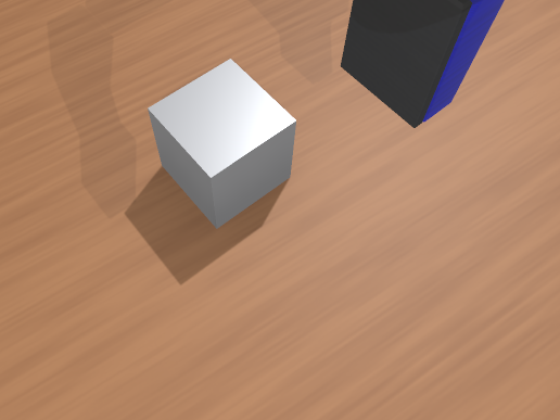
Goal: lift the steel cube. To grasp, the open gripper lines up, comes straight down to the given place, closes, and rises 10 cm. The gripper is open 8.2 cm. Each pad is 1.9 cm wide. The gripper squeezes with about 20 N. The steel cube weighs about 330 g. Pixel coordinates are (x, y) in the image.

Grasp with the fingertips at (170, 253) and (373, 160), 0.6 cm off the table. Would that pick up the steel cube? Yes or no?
No
